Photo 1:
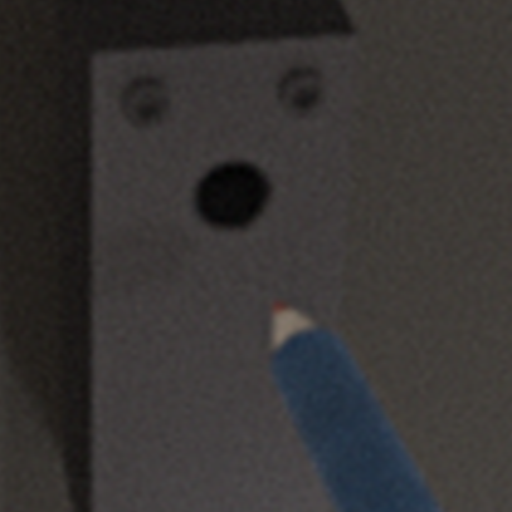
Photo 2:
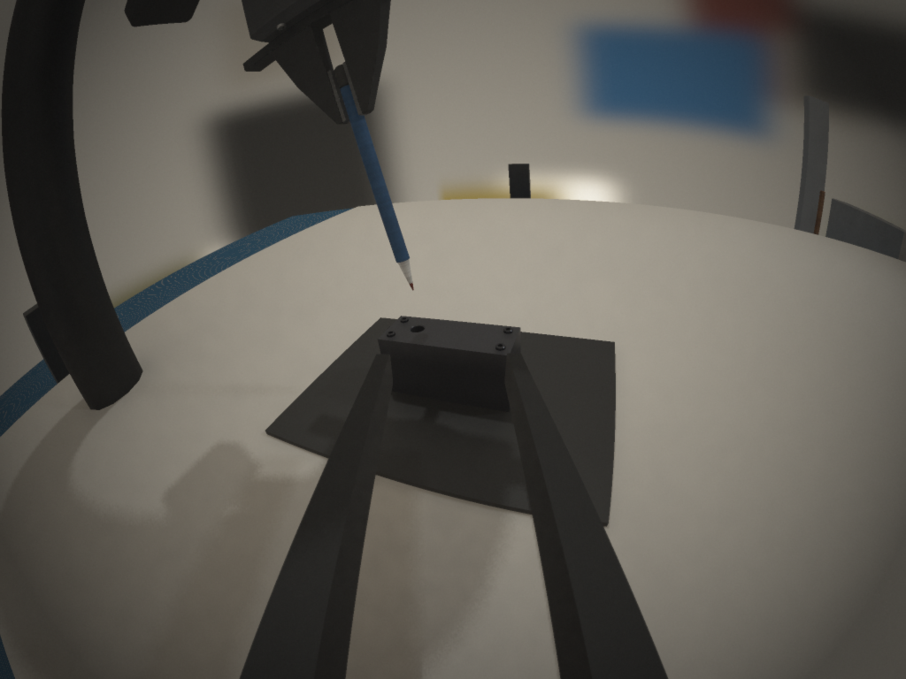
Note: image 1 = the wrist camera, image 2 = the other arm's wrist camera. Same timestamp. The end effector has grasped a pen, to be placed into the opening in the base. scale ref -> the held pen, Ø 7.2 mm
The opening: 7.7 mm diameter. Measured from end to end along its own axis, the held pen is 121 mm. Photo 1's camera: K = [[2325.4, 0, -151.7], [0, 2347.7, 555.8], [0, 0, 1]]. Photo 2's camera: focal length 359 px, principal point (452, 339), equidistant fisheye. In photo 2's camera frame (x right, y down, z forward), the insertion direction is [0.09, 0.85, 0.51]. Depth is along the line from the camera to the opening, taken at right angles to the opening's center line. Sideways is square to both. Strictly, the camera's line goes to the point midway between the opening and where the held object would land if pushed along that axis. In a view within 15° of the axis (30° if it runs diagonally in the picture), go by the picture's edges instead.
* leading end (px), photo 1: (279, 306)
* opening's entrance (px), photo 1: (232, 197)
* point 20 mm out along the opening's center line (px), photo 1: (265, 289)
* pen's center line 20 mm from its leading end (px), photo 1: (316, 377)
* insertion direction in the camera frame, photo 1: [-0.03, -0.57, 0.82]
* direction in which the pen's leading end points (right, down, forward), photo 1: [0.00, -0.41, 0.91]
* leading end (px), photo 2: (413, 290)
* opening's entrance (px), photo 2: (417, 328)
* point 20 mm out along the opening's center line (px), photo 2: (412, 295)
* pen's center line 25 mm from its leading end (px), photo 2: (398, 245)
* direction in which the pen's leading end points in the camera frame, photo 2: [0.27, 0.85, 0.45]
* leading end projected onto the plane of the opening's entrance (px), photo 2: (419, 327)
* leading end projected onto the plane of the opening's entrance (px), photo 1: (241, 202)
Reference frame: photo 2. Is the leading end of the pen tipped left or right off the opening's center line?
right
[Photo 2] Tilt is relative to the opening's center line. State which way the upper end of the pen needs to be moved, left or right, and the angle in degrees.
Right, 9 degrees
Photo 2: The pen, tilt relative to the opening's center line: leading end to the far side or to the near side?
near side
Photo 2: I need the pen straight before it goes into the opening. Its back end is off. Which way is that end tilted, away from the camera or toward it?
Away from the camera.
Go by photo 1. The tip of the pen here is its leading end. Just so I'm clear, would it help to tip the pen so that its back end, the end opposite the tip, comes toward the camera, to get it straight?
No
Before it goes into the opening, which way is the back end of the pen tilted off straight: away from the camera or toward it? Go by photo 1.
The back end is tilted 10° toward the camera.
